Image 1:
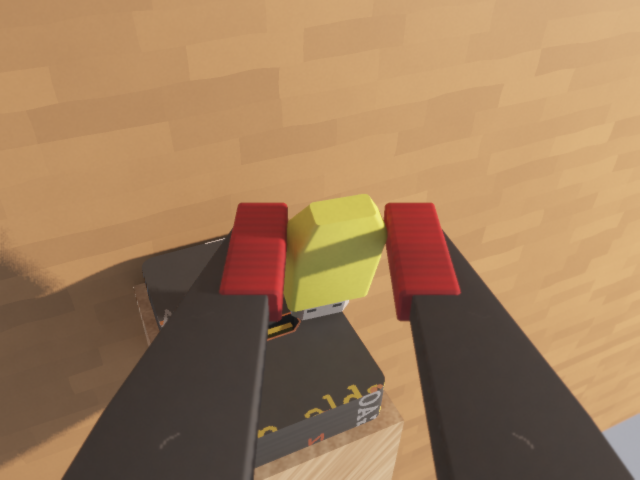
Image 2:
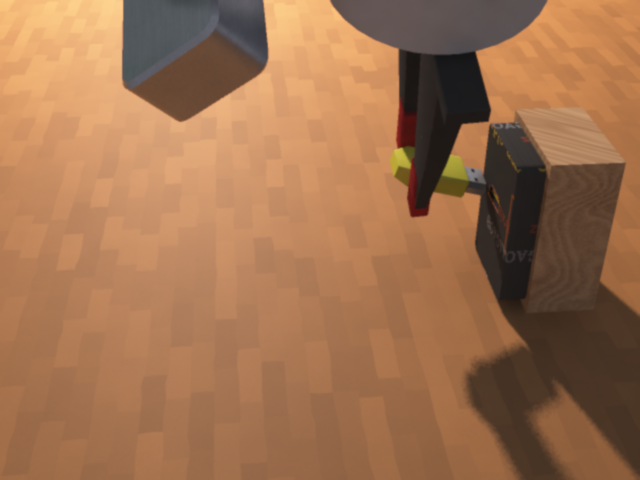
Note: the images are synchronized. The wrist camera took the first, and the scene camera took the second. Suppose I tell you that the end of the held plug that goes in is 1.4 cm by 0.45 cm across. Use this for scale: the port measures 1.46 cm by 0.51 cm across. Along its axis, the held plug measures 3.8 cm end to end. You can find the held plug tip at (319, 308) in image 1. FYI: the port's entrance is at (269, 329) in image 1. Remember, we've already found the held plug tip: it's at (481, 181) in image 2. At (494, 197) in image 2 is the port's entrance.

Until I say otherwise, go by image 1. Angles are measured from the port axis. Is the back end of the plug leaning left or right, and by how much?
Right, 4°
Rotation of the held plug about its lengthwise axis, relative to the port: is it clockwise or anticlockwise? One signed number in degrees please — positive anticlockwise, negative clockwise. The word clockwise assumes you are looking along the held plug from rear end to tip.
-7
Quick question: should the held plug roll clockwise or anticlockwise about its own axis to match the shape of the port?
anticlockwise
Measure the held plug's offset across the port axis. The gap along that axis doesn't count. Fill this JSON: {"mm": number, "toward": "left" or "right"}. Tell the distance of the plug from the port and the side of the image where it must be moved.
{"mm": 12, "toward": "left"}
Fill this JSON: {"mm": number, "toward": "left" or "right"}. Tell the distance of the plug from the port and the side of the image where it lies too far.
{"mm": 12, "toward": "right"}
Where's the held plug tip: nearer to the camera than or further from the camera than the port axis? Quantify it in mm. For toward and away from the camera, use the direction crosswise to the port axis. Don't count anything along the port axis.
5 mm further
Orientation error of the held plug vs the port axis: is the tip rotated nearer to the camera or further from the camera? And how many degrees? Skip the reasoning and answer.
15° further
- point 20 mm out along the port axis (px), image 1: (266, 265)
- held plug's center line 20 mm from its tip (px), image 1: (330, 263)
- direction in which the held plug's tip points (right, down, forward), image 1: [-0.11, 0.57, 0.82]
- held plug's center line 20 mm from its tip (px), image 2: (436, 172)
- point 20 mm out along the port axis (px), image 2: (444, 199)
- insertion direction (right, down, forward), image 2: [1.00, -0.04, 0.08]
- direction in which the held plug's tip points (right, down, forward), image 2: [0.95, 0.17, 0.25]
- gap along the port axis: 2 mm
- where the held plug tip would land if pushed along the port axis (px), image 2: (486, 181)
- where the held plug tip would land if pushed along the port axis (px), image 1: (319, 313)
